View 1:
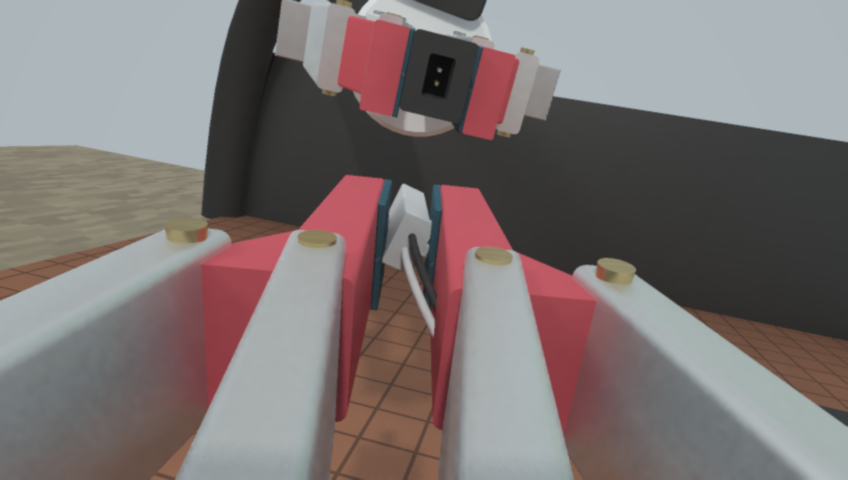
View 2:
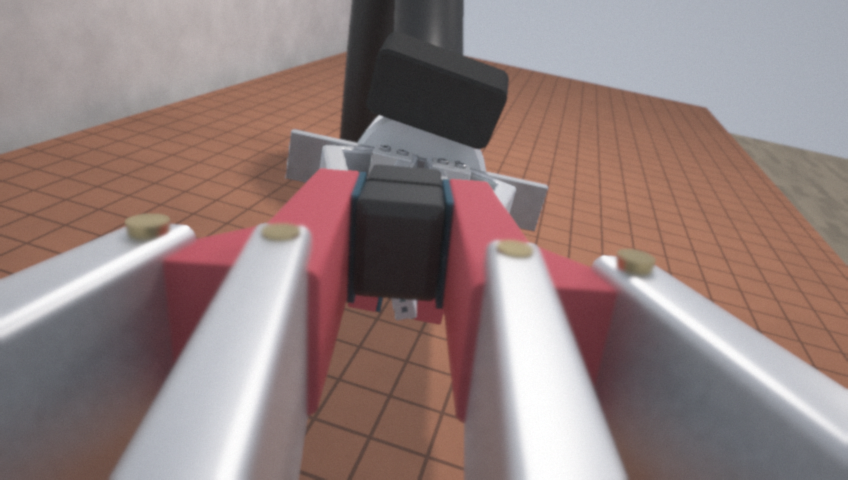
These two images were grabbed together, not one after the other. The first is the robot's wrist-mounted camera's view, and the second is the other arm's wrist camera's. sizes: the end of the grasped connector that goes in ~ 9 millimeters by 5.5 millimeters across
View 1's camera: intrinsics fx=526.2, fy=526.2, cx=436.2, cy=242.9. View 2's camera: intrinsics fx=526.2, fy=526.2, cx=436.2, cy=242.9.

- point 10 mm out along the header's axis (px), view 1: (440, 80)
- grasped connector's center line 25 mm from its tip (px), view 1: (408, 243)
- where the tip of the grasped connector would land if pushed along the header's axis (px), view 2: (401, 323)
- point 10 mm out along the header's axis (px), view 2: (406, 194)
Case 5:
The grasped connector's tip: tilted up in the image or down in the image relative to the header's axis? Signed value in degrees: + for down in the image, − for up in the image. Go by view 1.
0.8
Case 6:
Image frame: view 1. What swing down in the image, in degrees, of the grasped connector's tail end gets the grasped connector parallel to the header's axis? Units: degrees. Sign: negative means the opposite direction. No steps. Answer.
0.8
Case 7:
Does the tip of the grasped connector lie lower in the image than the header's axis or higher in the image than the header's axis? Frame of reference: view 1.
lower
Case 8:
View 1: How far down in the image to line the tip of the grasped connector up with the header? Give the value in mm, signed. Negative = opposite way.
-27
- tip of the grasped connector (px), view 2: (403, 304)
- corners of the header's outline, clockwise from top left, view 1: (430, 52), (456, 59), (446, 101), (420, 95)
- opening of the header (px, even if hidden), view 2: (404, 208)
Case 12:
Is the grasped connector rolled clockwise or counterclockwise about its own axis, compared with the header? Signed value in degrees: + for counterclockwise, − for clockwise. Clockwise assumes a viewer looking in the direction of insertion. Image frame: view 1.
-13.6
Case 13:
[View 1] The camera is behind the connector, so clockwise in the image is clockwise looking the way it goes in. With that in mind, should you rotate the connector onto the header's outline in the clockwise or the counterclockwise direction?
Rotate it in the counterclockwise direction.
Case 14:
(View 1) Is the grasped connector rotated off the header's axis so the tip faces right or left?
left
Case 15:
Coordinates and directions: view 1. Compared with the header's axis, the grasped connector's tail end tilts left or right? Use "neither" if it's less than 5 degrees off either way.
neither
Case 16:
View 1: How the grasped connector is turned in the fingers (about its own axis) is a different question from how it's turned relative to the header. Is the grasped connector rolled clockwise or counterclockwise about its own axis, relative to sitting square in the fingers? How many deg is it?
clockwise, 20.7 degrees
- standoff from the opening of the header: 9 mm
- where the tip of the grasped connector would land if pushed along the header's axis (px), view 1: (405, 194)
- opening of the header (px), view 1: (438, 77)
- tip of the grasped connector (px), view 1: (405, 205)
